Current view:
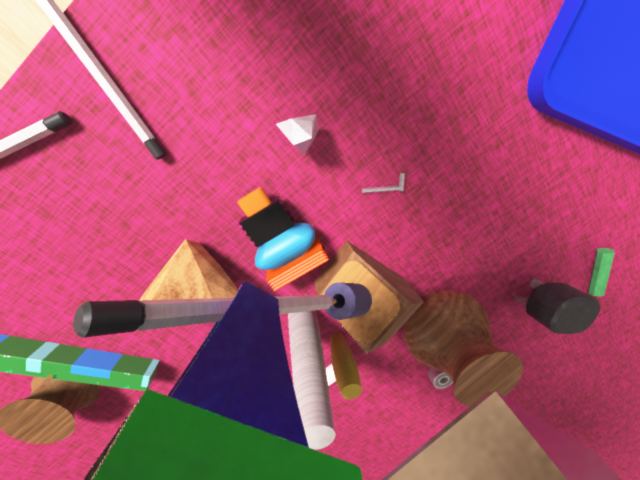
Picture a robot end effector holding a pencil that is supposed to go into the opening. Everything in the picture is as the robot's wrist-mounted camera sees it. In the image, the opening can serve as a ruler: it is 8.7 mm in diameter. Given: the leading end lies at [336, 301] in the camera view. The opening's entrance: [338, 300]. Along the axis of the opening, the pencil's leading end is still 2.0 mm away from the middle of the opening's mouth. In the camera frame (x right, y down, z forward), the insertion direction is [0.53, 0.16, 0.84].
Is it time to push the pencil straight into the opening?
Yes. It's lined up and straight, so push it straight in.
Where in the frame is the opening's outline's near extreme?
[345, 300]
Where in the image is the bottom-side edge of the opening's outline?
[339, 308]
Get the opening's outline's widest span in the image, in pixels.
15
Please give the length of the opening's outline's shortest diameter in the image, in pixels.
13
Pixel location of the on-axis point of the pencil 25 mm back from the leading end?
[313, 302]
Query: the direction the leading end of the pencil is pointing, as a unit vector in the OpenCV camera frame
[0.53, 0.16, 0.83]
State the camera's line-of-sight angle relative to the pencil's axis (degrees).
28
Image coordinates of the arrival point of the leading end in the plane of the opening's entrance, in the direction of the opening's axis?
[338, 300]
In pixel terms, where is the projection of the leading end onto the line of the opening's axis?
[336, 301]
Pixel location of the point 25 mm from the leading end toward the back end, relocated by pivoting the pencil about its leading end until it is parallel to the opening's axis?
[313, 302]
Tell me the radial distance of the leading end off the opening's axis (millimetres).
0.0
